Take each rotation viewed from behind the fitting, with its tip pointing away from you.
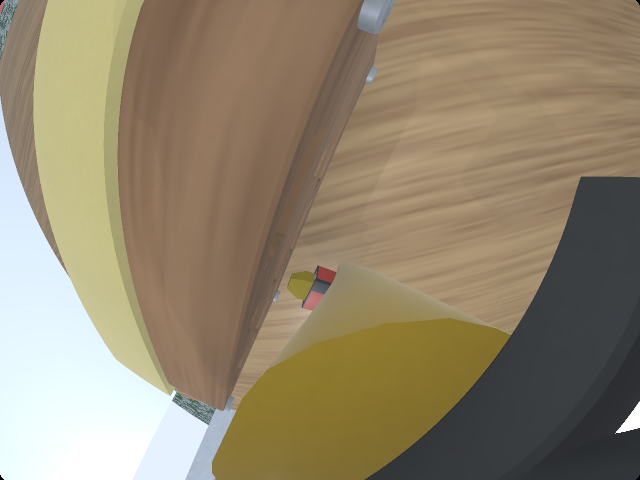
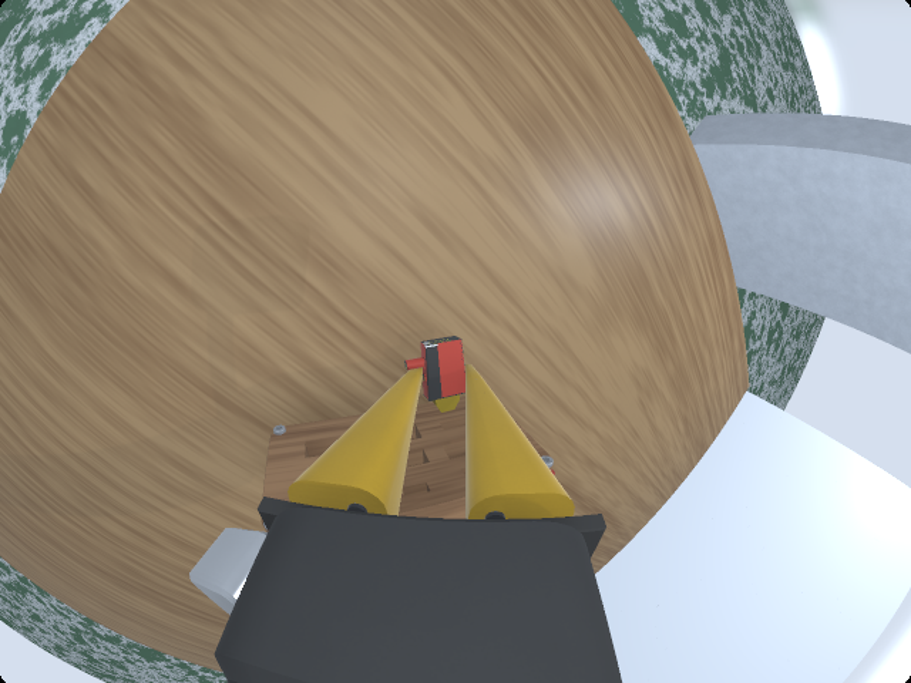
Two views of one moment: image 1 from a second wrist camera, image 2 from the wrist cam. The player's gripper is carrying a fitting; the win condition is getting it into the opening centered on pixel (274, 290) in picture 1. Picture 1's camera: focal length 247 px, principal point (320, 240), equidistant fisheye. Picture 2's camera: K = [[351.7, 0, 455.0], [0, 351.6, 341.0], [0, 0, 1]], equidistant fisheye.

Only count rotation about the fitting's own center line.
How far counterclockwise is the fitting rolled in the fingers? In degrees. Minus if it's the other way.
24

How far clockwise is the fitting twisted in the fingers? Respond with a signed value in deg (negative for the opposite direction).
-24
